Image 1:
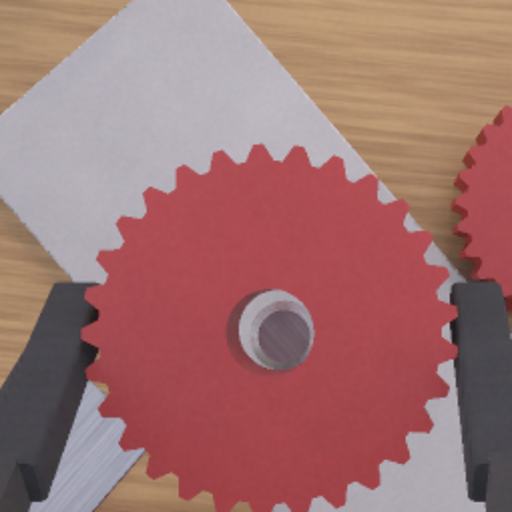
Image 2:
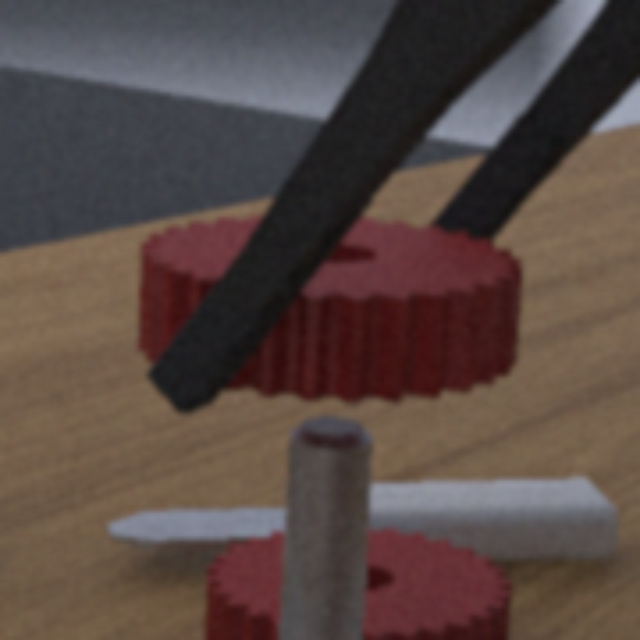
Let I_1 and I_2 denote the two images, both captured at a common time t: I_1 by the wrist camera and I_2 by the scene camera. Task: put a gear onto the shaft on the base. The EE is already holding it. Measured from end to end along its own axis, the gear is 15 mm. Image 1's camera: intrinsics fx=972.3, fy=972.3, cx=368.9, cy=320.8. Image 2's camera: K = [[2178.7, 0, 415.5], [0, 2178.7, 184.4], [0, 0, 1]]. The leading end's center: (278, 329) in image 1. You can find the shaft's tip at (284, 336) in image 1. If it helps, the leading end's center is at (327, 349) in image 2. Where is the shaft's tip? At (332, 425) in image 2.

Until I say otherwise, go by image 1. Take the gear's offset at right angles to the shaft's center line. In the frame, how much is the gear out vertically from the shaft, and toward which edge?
1.5 mm, toward the top edge
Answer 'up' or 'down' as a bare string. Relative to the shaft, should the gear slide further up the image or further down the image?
down
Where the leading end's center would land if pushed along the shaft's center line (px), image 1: (284, 327)
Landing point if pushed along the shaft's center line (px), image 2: (323, 423)
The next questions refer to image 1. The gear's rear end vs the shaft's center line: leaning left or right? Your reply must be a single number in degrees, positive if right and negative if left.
0
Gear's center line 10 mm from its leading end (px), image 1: (273, 331)
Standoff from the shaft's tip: 11.4 mm
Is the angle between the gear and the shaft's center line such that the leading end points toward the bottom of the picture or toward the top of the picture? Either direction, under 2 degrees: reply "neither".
neither
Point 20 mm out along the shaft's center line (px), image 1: (273, 341)
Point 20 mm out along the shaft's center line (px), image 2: (338, 295)
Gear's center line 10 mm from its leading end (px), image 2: (331, 283)
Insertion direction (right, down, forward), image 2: [-0.06, 0.98, 0.18]
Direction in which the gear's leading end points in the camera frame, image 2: [-0.06, 0.98, 0.18]
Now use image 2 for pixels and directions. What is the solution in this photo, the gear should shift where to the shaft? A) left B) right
B
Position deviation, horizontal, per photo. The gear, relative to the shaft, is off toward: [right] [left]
Left
